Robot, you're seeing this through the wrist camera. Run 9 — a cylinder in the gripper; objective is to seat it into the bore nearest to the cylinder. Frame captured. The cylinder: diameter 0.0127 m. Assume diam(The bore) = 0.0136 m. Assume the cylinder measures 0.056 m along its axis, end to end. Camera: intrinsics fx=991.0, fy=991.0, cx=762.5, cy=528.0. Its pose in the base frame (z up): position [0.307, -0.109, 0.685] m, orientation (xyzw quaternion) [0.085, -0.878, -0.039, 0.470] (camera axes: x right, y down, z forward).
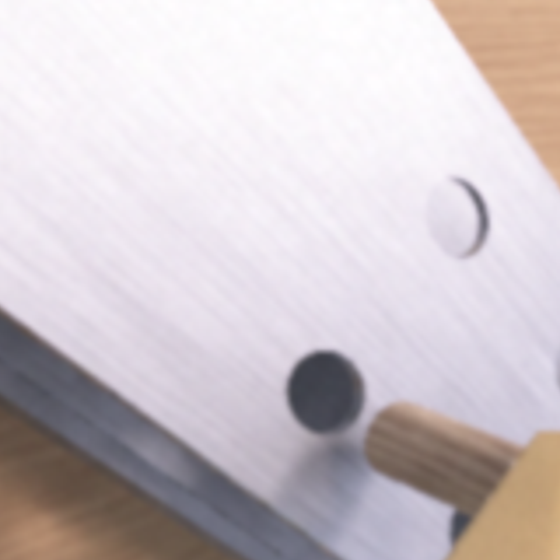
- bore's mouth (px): (327, 392)
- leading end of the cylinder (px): (398, 439)
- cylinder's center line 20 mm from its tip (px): (483, 475)
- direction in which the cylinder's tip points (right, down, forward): [-0.81, -0.31, 0.49]
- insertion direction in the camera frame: [-0.82, -0.15, 0.55]
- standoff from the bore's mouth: 9.0 mm
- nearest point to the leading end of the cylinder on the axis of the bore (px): (361, 397)
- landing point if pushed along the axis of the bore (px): (365, 434)

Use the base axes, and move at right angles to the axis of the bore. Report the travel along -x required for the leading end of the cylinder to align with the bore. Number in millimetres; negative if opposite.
-7.9

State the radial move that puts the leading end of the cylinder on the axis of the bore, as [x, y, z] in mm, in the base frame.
[7.9, -5.1, 0.0]

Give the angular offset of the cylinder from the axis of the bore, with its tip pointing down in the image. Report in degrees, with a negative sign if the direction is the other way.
-10

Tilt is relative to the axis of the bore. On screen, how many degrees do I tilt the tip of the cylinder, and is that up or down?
10°, down

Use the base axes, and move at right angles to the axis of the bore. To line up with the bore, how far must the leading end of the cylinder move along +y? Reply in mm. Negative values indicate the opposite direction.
-5.1

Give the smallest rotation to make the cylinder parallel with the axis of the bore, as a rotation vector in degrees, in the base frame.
[9, 4, 0]

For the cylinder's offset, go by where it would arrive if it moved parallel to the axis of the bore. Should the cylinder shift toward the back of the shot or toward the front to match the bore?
Toward the front

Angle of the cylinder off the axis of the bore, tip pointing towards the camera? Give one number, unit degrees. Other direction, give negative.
3

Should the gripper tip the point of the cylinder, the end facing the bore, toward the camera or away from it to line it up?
Away from it
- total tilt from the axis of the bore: 10 degrees
